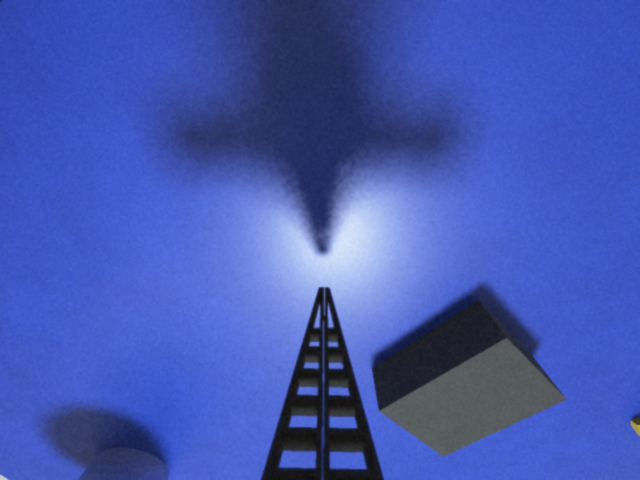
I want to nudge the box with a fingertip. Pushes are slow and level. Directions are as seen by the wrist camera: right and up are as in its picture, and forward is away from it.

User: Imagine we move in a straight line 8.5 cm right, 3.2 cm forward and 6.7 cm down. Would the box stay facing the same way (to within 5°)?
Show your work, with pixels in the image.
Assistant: The push goes from (324, 291) to (467, 396).
In the image, it goes mostly right.
The center of mass is at (460, 382). Projected to the push's height, it's at (465, 393).
The push's line passes through the center of mass.
Pushing right, through the center of mass, slides it with almost no turn.
Answer: Yes

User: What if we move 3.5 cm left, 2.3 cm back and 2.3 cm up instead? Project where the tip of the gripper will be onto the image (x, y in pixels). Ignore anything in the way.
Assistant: (238, 243)

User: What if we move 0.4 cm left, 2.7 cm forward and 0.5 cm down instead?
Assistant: (316, 292)
